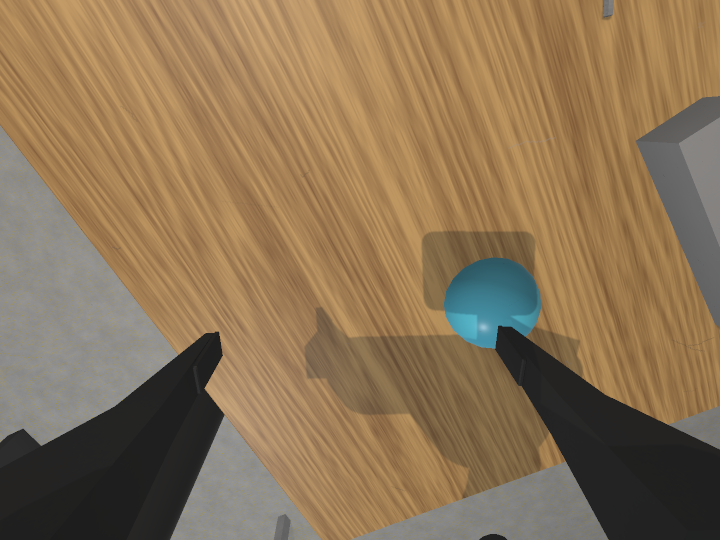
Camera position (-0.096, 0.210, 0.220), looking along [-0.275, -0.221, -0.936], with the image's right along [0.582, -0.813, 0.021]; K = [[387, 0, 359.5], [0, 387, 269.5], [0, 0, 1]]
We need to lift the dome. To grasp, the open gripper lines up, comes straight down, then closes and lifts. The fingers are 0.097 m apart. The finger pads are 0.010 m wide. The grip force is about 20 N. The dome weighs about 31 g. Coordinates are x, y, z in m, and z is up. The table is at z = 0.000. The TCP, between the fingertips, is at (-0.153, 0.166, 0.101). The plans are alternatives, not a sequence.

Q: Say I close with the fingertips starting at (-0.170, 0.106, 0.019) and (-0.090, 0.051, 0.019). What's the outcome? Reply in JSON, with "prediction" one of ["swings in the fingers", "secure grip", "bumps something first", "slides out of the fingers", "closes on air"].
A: {"prediction": "slides out of the fingers"}

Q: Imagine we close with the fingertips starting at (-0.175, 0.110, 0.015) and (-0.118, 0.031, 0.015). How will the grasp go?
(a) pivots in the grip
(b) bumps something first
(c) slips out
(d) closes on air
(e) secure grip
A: c
